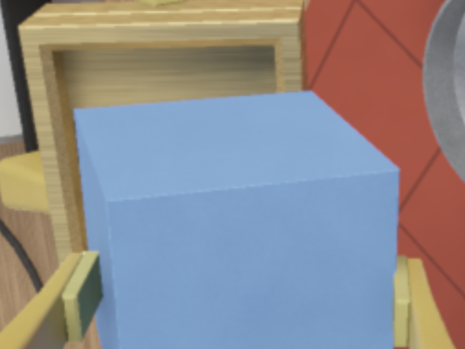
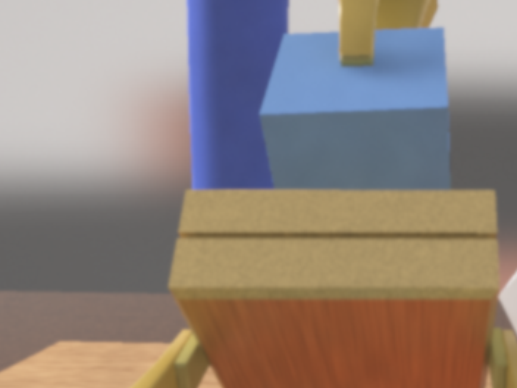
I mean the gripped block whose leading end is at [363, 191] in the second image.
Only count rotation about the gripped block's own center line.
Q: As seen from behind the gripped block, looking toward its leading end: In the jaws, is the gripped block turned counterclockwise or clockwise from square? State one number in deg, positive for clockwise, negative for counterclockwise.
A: 0
